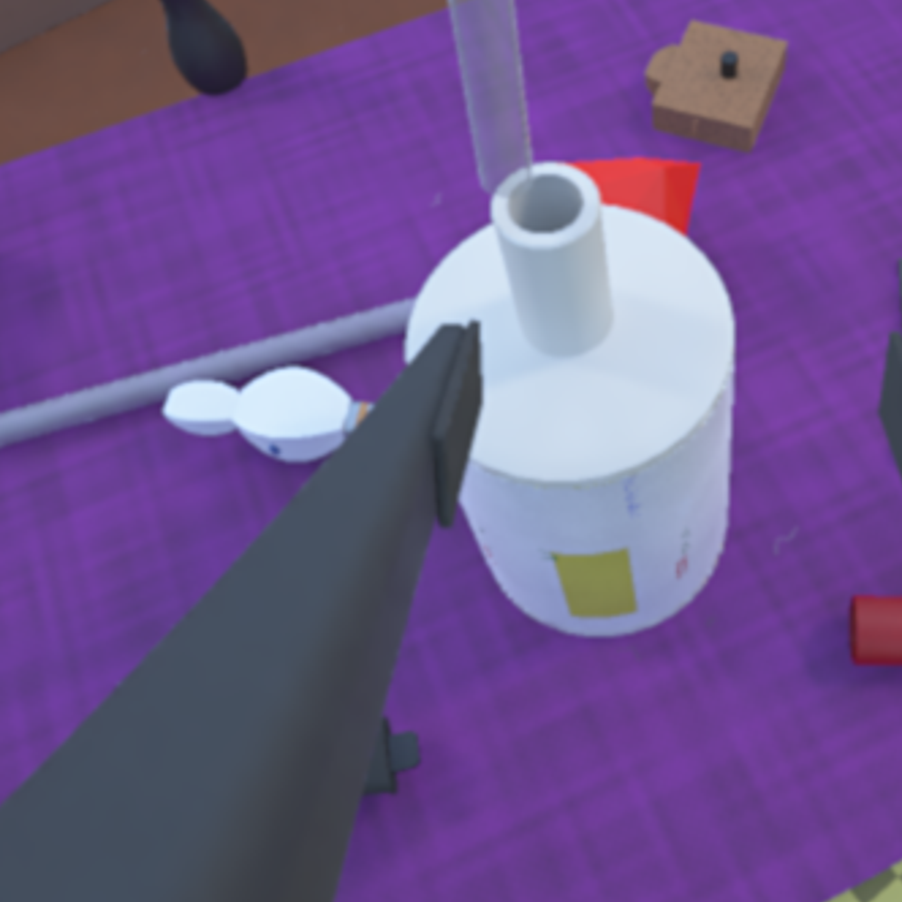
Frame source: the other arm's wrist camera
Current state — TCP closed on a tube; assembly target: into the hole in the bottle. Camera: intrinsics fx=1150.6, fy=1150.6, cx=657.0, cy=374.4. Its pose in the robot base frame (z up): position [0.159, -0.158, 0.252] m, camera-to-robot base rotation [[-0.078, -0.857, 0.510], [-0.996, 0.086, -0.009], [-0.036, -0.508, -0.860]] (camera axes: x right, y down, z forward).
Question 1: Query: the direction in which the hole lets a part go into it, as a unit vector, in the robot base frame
[0.00, 0.00, -1.00]
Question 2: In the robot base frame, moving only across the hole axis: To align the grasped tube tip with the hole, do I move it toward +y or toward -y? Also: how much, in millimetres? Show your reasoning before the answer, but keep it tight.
Move to the right ≈ 4.7 mm, along [0.14, -0.99, 0.00]
Move further from the camera ≈ -0.3 mm, along [0.99, 0.14, 0.00]
y: 4.7 × -0.99 + -0.3 × 0.14 = -4.7 mm
Final answer: 4.7 mm -y
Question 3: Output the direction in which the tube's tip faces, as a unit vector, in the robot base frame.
[-0.01, 0.05, -1.00]
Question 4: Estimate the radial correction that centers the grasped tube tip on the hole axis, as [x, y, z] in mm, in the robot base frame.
[0.3, -4.7, 0.0]
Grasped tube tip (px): [506, 177]
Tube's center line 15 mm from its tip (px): [496, 102]
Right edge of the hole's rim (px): [583, 196]
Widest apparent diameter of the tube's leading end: 53 px
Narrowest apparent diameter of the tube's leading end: 40 px
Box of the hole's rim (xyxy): [507, 173, 583, 234]
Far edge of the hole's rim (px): [539, 174]
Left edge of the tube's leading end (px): [480, 181]
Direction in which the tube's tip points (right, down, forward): [-0.02, 0.52, 0.86]
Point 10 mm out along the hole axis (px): [536, 158]
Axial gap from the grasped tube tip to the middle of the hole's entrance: 7.0 mm
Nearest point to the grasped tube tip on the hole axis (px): [539, 172]
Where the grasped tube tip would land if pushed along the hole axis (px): [513, 207]
